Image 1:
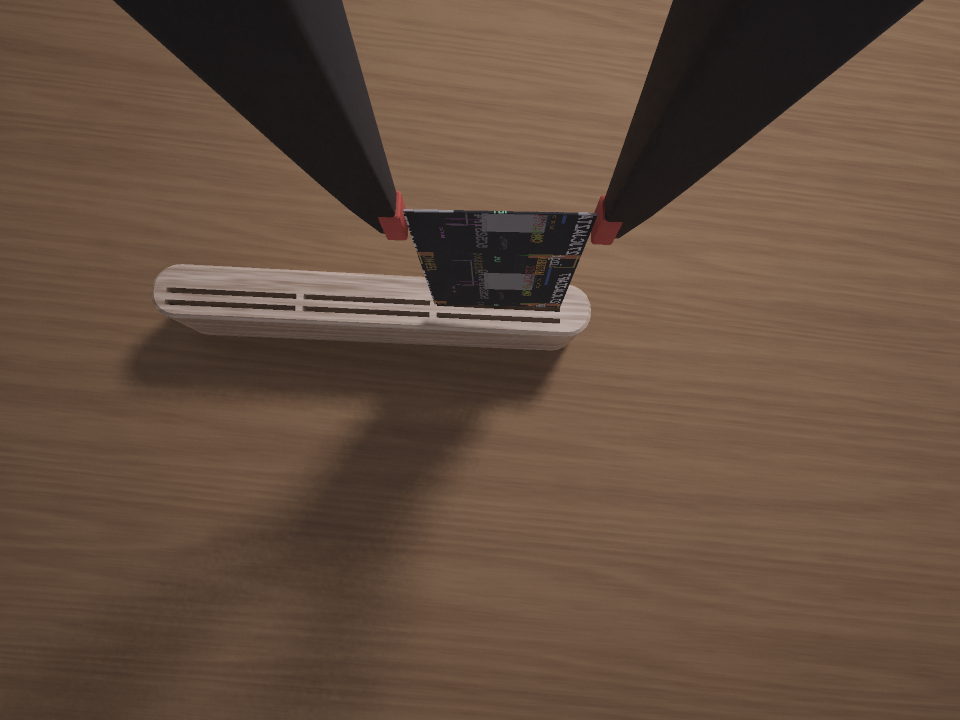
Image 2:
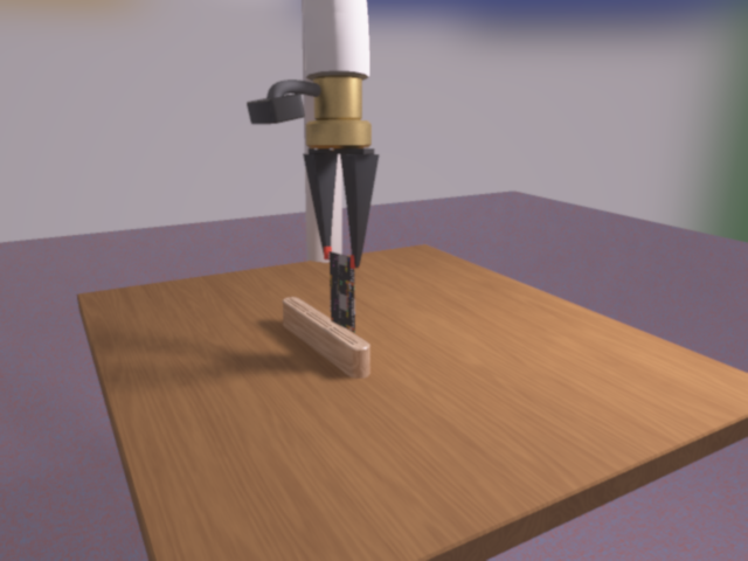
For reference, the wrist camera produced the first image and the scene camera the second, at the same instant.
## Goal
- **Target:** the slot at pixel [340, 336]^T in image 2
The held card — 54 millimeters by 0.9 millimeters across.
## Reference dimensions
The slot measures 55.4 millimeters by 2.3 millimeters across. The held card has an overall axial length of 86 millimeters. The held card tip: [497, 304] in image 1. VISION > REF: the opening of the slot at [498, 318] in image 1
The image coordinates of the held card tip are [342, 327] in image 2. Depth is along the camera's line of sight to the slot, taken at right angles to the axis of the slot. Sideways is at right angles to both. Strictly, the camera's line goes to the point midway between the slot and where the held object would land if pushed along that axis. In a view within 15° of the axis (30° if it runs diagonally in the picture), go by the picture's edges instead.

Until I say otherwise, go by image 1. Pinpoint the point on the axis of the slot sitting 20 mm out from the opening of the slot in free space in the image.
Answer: [503, 306]
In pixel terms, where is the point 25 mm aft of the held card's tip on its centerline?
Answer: [497, 285]
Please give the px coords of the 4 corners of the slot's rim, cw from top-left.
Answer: [436, 312], [559, 318], [559, 323], [436, 317]
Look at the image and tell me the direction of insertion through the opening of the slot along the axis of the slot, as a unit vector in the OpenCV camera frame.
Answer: [-0.07, 0.16, 0.98]
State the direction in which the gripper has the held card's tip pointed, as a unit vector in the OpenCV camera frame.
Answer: [0.02, 0.20, 0.98]
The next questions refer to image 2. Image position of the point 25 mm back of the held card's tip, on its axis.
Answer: [342, 306]
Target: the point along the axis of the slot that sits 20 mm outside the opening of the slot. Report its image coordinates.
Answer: [340, 320]
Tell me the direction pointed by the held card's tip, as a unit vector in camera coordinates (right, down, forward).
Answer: [0.01, 0.98, 0.21]
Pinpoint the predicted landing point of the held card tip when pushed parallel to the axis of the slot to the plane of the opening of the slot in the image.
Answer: [342, 334]
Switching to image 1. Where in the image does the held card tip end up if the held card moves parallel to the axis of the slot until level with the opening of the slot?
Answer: [495, 310]
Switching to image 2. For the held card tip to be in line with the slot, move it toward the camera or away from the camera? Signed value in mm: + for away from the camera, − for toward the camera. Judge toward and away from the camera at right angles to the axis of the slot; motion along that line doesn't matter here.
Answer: -3
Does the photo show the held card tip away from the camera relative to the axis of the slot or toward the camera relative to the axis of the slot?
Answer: away
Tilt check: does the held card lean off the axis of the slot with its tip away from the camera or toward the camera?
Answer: toward
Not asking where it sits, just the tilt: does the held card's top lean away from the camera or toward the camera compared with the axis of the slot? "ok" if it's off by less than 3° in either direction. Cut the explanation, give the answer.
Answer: away
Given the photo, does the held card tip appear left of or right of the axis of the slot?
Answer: right
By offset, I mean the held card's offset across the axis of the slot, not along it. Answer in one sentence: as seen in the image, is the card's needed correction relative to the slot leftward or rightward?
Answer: Its needed correction is leftward.
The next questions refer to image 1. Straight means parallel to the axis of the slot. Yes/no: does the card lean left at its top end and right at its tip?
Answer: yes
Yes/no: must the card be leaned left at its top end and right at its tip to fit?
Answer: no
